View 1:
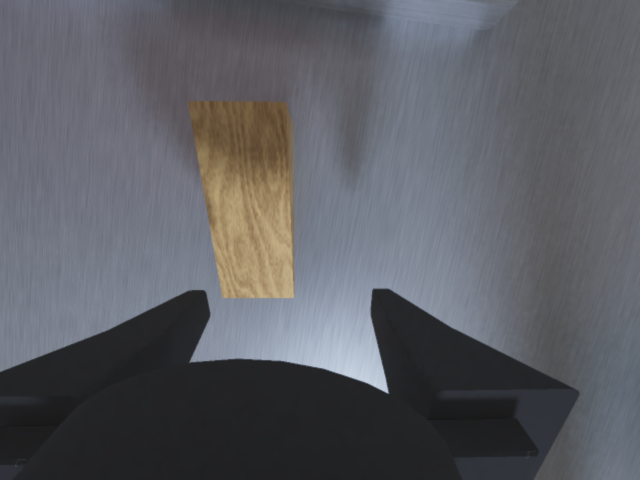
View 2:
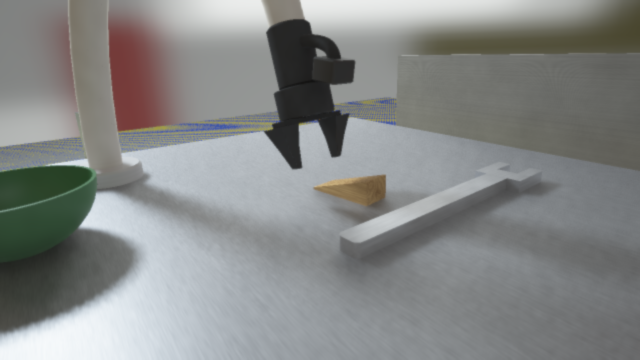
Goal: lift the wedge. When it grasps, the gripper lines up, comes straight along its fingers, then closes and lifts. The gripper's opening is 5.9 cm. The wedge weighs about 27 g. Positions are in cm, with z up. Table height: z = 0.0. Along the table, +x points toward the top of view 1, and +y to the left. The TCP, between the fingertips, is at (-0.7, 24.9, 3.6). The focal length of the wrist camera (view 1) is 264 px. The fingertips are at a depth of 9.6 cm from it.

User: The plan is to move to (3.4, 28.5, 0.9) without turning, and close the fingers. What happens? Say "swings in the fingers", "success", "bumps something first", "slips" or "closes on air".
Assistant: bumps something first

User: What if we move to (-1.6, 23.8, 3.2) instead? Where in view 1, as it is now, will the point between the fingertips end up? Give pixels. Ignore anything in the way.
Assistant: (320, 318)

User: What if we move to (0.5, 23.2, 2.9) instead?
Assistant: (334, 263)

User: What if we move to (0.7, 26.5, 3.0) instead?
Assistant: (249, 259)

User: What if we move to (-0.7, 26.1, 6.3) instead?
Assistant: (231, 339)

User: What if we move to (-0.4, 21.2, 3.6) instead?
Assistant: (390, 291)

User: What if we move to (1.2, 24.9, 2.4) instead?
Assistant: (292, 243)
